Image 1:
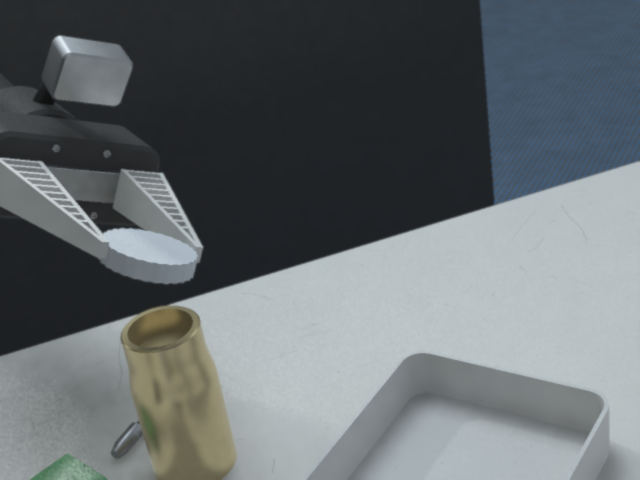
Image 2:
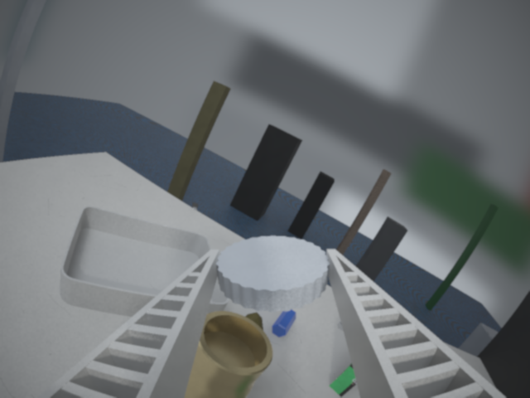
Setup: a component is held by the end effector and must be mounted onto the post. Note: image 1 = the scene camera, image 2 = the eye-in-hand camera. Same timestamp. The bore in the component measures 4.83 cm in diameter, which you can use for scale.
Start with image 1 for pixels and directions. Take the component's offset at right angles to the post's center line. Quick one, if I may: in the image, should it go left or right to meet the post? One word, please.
left

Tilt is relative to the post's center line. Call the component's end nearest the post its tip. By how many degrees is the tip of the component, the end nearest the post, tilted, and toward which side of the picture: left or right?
26° to the left

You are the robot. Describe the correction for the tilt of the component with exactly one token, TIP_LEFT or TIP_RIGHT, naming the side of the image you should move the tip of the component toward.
TIP_RIGHT

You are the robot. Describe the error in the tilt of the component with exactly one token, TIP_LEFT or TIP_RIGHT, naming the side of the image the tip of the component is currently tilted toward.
TIP_LEFT

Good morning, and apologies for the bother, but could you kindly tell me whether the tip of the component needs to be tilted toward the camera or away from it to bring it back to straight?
Away

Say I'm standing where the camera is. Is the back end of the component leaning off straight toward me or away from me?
Away

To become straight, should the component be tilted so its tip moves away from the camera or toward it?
It should be tilted so its tip moves away from the camera.

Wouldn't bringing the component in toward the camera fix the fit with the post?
No

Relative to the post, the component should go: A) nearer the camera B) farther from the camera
B

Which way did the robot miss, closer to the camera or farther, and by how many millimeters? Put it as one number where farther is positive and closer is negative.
-4 mm
